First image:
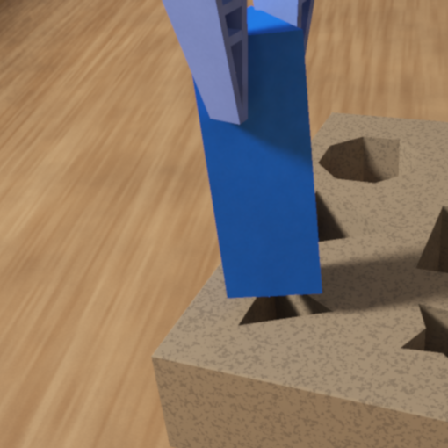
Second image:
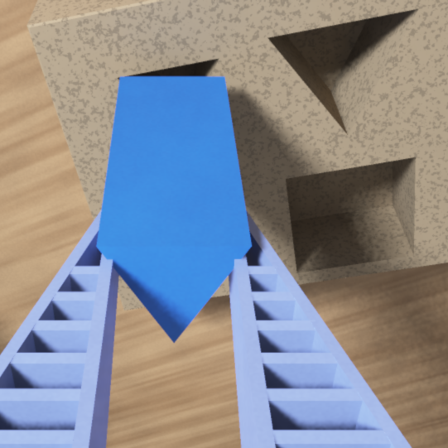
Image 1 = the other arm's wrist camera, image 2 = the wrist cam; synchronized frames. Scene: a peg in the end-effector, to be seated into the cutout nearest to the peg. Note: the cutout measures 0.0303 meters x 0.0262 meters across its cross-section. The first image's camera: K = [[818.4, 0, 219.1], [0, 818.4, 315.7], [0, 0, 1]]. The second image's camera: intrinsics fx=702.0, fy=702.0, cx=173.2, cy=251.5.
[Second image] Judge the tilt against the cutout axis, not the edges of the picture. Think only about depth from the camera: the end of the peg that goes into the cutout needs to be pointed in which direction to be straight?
Toward the camera
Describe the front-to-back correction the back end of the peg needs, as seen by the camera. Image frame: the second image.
Leaning away from the camera
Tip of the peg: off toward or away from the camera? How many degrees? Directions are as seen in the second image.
Away, 2°
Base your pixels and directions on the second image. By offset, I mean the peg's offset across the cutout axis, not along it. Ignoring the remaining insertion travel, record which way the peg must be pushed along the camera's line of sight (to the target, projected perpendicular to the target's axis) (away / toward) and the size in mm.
Away, 1 mm
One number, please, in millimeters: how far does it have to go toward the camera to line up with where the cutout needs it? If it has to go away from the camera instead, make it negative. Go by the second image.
-1 mm
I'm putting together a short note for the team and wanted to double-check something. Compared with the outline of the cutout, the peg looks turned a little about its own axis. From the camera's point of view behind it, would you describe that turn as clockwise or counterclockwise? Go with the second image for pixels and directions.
Clockwise
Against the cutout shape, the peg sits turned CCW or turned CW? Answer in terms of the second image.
CW
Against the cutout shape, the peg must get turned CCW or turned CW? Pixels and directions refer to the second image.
CCW
